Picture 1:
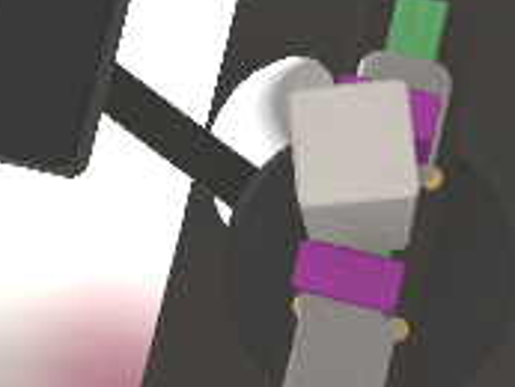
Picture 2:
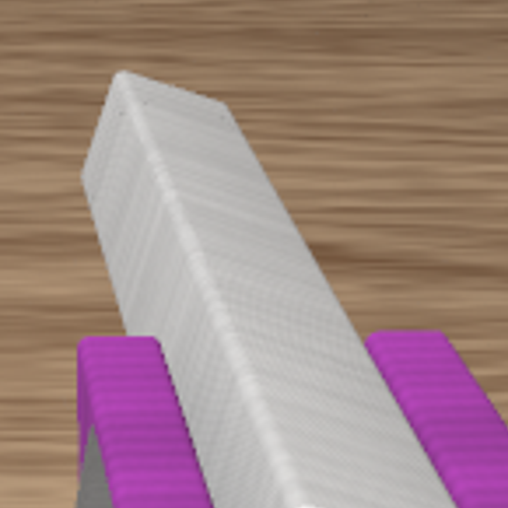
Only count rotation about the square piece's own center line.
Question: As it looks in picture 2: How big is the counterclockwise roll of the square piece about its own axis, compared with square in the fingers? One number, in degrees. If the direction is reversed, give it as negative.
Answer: -19
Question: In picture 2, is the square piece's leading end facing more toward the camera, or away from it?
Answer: away
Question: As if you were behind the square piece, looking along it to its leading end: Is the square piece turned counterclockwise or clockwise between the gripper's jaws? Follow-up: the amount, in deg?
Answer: 19 degrees clockwise
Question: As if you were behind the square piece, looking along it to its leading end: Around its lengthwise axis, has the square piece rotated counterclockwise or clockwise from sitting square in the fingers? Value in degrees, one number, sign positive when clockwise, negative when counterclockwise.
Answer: +19
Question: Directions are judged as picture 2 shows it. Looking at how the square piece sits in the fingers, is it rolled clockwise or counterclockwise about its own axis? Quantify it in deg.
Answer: 19 degrees clockwise
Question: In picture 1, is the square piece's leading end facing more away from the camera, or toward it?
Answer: toward
